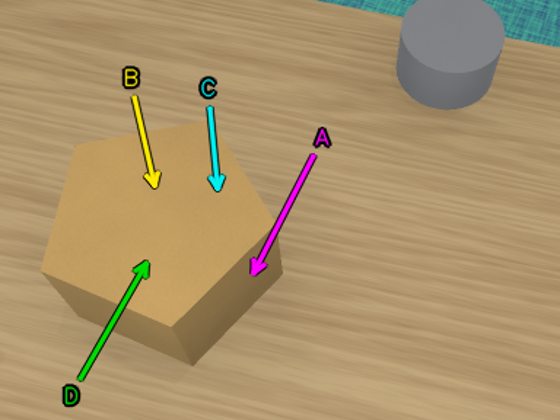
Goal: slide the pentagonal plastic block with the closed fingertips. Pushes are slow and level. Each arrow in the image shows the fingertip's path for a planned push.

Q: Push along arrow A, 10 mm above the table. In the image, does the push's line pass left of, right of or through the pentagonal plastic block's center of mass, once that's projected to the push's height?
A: Right of it

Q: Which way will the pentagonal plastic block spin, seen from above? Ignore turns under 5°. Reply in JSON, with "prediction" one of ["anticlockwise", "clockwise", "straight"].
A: {"prediction": "clockwise"}
